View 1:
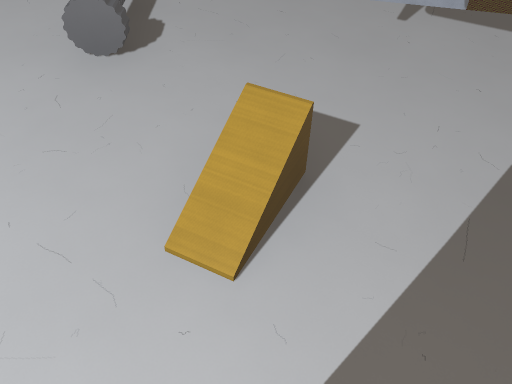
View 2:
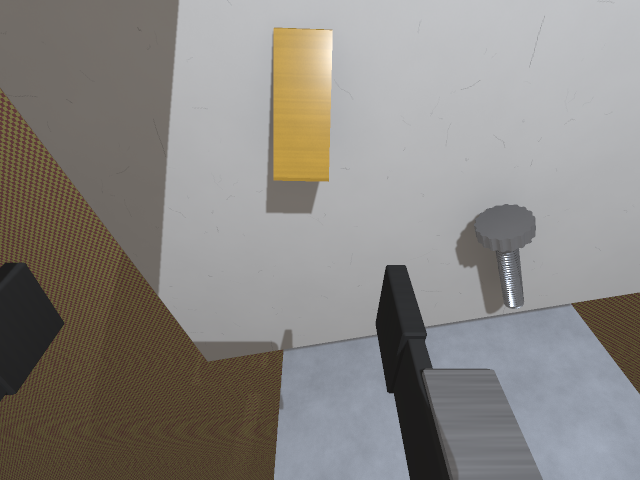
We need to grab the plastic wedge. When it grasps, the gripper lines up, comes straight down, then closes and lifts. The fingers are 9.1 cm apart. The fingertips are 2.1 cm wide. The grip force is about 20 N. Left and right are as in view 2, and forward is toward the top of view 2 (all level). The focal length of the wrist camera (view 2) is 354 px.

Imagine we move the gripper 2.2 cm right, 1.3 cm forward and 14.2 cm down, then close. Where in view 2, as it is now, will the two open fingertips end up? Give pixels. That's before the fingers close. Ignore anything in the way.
(223, 94) and (382, 97)

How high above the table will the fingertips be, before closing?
1.2 cm

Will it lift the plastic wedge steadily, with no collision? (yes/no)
yes

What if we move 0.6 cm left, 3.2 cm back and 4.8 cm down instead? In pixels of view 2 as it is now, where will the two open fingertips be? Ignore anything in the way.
(132, 266) and (341, 267)

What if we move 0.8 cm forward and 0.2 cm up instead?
(28, 280) and (384, 281)
